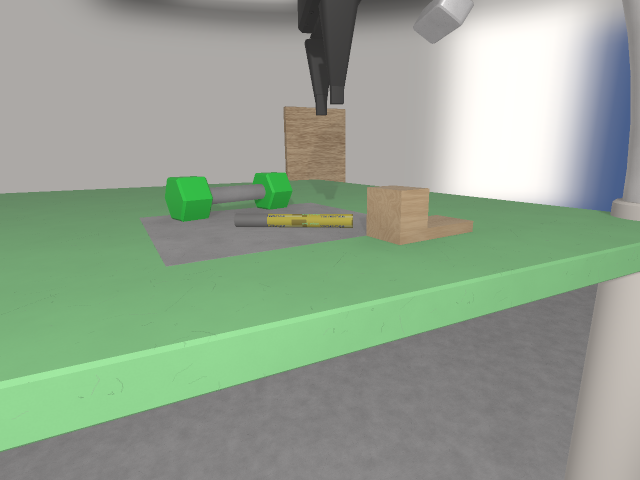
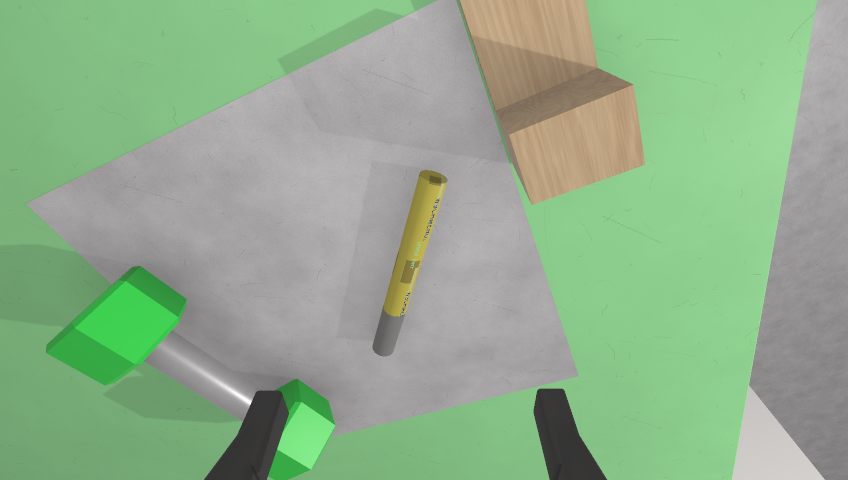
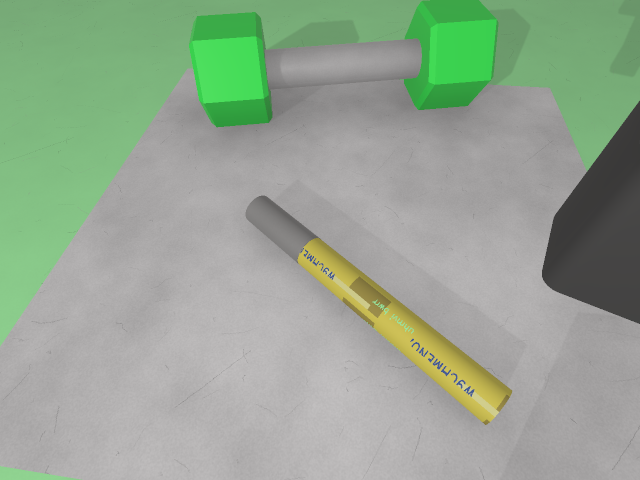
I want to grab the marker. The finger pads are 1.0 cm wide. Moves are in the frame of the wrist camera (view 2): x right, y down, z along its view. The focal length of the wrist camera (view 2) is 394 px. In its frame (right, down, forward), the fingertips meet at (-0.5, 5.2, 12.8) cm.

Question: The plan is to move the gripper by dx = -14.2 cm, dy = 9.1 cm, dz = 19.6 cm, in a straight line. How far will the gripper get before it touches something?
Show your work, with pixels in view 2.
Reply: Path of the gripper's tip: (409, 401) to (245, 414)
Height above the table: 13.0 cm to 1.6 cm
After 22.1 cm, a finger hits the dumbbell at (311, 418).
Answer: About 22.1 cm
